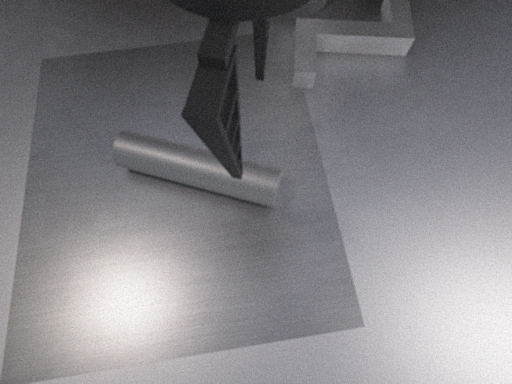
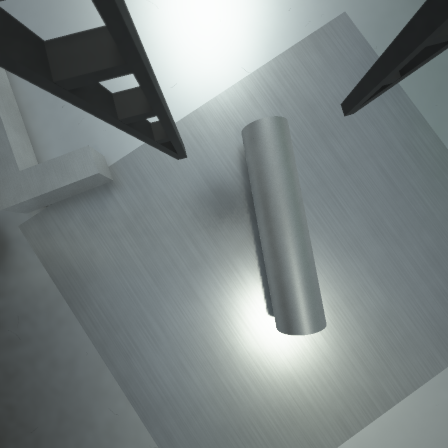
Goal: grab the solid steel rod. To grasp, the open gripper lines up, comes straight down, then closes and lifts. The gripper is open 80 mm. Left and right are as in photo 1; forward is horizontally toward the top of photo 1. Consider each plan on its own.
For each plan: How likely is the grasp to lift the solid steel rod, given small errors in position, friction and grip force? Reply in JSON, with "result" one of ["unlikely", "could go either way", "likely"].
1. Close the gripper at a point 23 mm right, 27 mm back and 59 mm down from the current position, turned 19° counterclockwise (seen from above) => {"result": "unlikely"}
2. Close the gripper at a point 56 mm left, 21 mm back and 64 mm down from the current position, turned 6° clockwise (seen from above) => {"result": "could go either way"}
